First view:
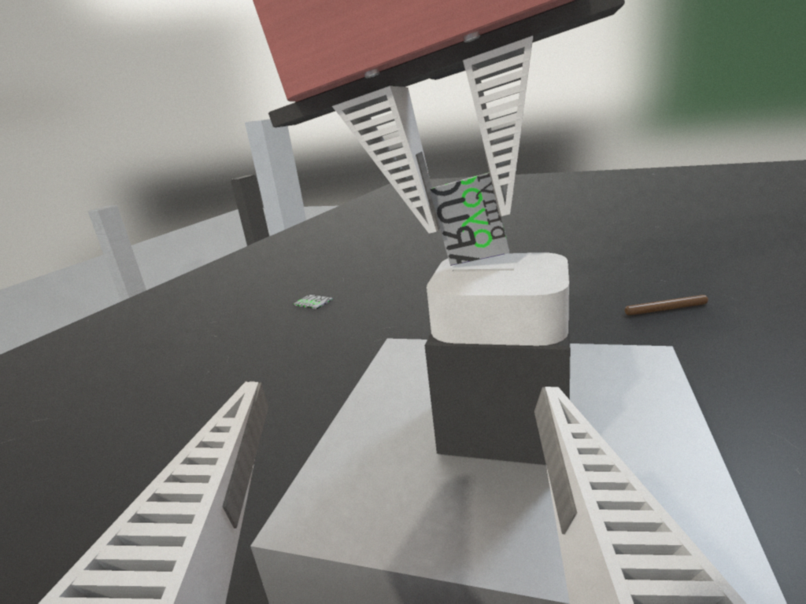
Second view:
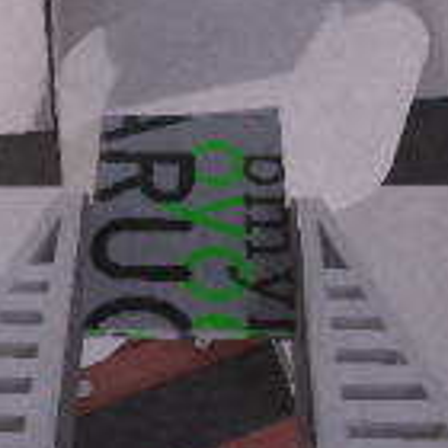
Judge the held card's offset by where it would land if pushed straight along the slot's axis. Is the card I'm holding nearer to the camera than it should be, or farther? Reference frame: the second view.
It's nearer than it should be.
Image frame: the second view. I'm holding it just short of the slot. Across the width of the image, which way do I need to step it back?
To the right.
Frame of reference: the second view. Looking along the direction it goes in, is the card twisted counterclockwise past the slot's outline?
Yes.
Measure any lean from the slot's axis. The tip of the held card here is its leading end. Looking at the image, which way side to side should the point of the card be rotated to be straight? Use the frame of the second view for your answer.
Left
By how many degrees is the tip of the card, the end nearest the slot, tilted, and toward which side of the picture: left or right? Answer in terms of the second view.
10° to the right
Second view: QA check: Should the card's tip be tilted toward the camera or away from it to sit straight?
The tip should be tilted 3° toward the camera.
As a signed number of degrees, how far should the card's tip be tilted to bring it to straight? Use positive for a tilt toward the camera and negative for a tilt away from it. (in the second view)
+3°
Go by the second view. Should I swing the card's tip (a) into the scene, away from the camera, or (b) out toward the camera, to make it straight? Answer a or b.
b
